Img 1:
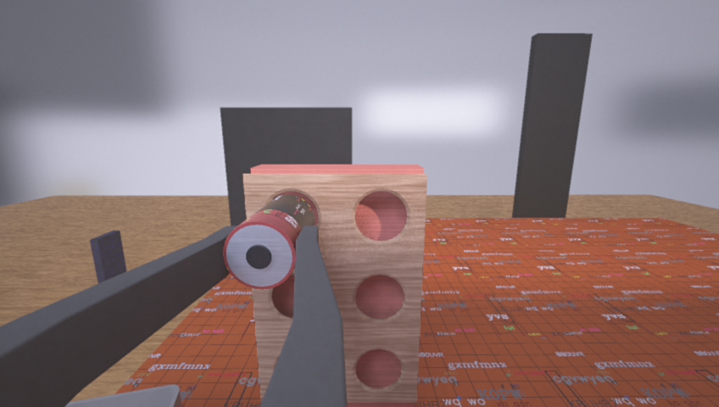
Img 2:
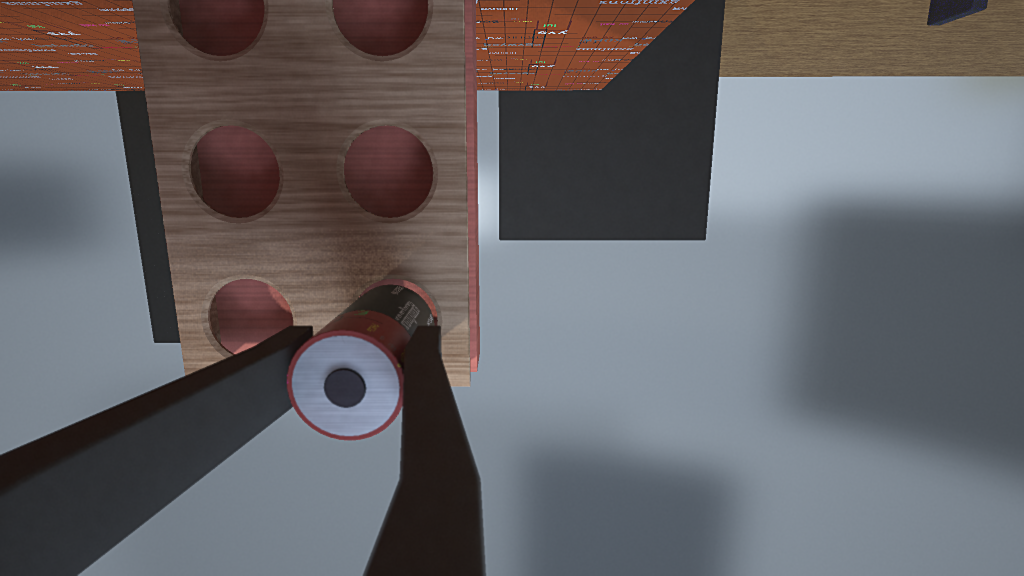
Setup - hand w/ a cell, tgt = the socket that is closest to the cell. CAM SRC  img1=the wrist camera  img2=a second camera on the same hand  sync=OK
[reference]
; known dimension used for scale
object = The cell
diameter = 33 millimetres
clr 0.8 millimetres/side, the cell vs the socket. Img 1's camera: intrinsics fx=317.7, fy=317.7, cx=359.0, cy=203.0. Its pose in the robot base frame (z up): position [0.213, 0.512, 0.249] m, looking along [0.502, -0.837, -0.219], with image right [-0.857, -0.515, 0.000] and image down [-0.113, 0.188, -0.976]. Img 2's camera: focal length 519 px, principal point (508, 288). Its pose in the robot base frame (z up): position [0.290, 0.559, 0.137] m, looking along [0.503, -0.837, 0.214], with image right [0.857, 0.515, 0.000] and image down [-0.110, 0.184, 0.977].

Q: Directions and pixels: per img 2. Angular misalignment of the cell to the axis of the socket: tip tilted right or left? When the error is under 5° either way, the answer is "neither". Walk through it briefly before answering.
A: Tip at (392, 325)
50 mm back along its center line: (356, 372)
If it were straight, that would be at (356, 372)
The difference has a component of 0.4 px right
At about 3.35 px/mm, that's 0.4 / 3.35 = 0.1 mm
Its back end leans asin(0.1 / 50) = 0° that way
So: neither
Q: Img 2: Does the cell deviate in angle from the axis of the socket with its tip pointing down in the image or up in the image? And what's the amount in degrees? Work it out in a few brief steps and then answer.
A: Tip at (392, 325)
50 mm back along its center line: (356, 372)
If it were straight, that would be at (356, 372)
The difference has a component of 0.5 px up in the image
At about 3.16 px/mm, that's 0.5 / 3.16 = 0.2 mm
Its back end leans asin(0.2 / 50) = 0° that way
So: 0°
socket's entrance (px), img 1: (291, 217)
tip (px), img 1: (289, 219)
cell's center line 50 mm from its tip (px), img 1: (266, 247)
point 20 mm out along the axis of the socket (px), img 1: (284, 226)
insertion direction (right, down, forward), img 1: [0.00, -0.22, 0.98]
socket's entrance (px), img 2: (394, 321)
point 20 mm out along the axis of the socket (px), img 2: (383, 336)
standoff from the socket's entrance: 6.0 mm
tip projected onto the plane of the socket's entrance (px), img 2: (395, 321)
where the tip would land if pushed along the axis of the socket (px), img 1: (291, 217)
